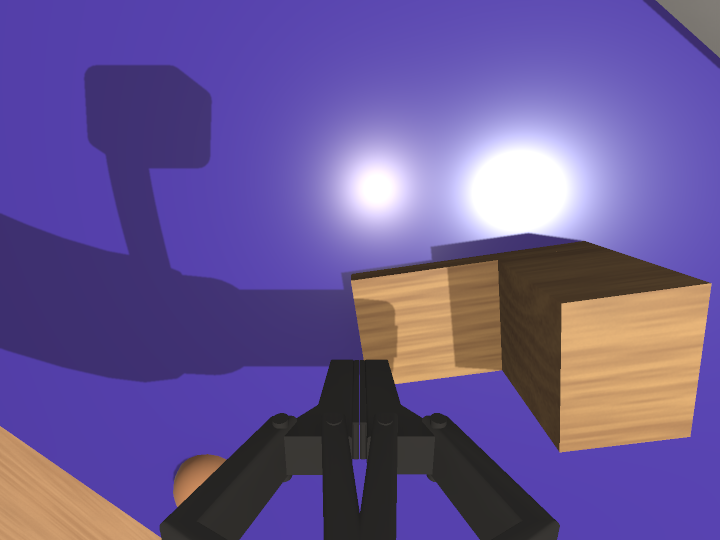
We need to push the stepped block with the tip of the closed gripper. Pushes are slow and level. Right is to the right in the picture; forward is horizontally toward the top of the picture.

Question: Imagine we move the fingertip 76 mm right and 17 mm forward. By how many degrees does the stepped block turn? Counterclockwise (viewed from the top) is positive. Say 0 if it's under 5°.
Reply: 0

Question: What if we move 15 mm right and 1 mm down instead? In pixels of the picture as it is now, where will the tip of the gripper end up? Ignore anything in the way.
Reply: (397, 372)

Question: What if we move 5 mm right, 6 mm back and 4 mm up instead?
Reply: (372, 394)
